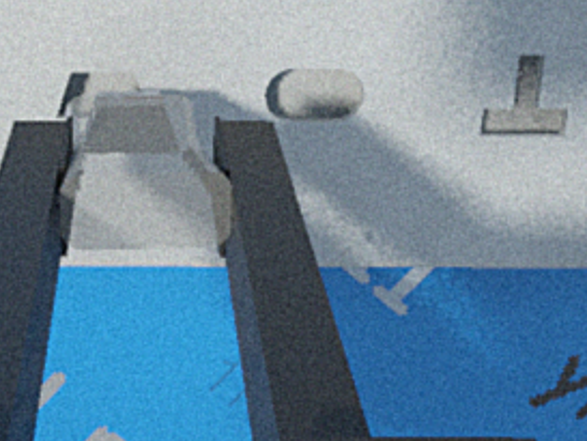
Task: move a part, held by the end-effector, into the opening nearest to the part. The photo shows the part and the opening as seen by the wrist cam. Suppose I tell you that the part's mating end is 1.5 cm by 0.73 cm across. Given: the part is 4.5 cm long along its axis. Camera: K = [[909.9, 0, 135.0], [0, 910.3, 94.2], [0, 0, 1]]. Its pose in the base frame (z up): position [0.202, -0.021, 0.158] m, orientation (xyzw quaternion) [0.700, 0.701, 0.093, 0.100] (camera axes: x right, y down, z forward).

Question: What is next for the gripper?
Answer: Swing the part's rear end 4° left and 2° away from the camera, pivoting on its leading end. Shift the part 4.5 mm left and 0.5 mm toward the camera. Then slide it straight in.
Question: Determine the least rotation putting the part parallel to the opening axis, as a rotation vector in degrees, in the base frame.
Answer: [4, 2, 0]
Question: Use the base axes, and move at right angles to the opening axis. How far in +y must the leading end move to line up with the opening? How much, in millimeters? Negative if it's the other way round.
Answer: -4.4
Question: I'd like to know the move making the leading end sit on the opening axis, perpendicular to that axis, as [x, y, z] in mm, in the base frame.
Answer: [-1.0, -4.4, 0.0]
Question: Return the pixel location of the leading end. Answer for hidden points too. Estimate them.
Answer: (128, 112)
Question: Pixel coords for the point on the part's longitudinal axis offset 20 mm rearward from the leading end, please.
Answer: (134, 148)
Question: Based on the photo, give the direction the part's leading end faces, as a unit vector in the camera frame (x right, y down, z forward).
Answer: [-0.06, -0.24, 0.97]
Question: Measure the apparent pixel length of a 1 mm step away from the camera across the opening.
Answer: 5.7
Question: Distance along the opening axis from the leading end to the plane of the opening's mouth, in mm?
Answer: 6.4 mm
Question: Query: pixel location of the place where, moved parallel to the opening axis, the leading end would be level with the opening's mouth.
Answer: (128, 101)
